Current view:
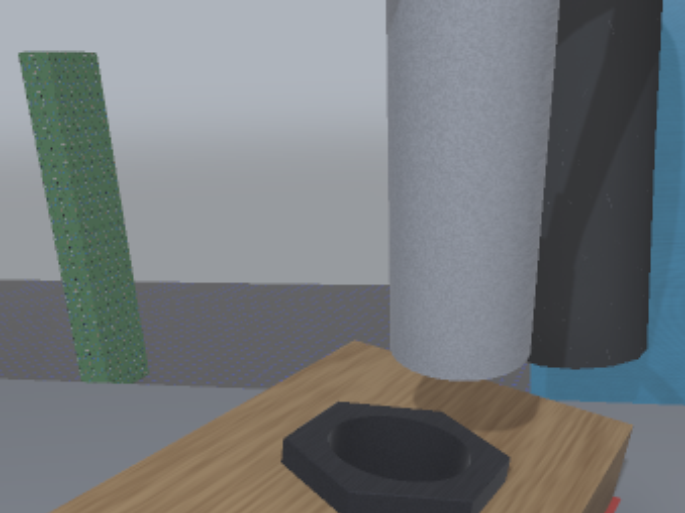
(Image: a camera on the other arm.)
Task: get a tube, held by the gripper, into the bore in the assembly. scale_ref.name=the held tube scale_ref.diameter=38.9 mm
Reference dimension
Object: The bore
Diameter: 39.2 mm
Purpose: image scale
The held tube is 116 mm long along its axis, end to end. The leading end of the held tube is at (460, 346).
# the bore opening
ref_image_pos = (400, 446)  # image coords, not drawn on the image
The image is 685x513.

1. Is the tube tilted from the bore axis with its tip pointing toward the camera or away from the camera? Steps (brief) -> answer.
If it were straight, the tube would be seen about 71° from end-on
It's seen about 63° from end-on
Its rear end leans 71 - 63 = 8° toward the camera, so its tip points away from the camera
=> Away

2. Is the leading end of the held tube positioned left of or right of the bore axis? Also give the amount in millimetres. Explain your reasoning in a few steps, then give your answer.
Tip at (460, 346), bore at (400, 446)
Gap along the axis ≈ 24.9 mm
Pushed straight in, it lands at (445, 427)
Its miss has a component of 40.6 px right
Scale that way ≈ 3.57 px/mm
Offset = 40.6 / 3.57 = 11.4 mm
=> Right, 11.4 mm

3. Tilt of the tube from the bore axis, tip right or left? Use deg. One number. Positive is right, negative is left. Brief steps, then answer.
Tip at (460, 346)
50 mm back along its center line: (466, 164)
If it were straight, that would be at (495, 160)
The difference has a component of 27.5 px left
At about 4.01 px/mm, that's 27.5 / 4.01 = 6.9 mm
Its rear end leans asin(6.9 / 50) = 8° that way, so its tip points right
=> +8

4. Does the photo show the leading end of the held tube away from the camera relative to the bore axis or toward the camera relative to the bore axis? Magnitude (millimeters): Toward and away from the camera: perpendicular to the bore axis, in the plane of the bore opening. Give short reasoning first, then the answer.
Tip at (460, 346), bore at (400, 446)
Gap along the axis ≈ 24.9 mm
Pushed straight in, it lands at (445, 427)
Its miss has a component of 27.2 px away from the camera
Scale that way ≈ 1.49 px/mm
Offset = 27.2 / 1.49 = 18.3 mm
=> Away, 18.3 mm

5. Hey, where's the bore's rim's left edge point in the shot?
(329, 434)

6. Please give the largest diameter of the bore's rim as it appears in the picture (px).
144 px

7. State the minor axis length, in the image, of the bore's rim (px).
62 px
